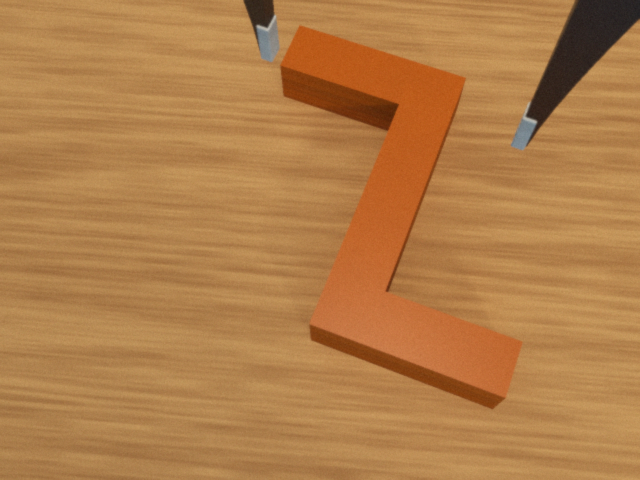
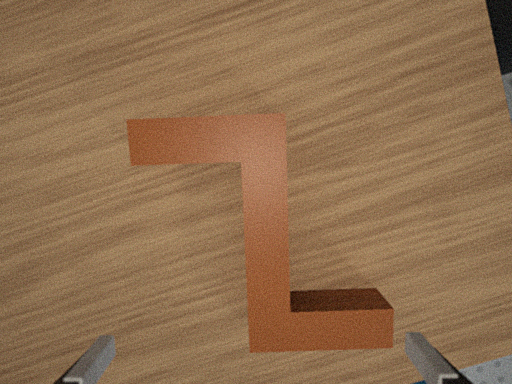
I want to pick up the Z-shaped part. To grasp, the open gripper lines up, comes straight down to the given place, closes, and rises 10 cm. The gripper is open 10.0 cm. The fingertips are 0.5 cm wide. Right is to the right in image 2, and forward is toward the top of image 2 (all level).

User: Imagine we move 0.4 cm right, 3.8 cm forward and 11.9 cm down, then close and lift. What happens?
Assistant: It's held firmly, and lifts cleanly.

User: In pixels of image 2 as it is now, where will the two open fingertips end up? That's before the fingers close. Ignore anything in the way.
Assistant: [192, 188] and [335, 186]

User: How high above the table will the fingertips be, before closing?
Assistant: 1.3 cm
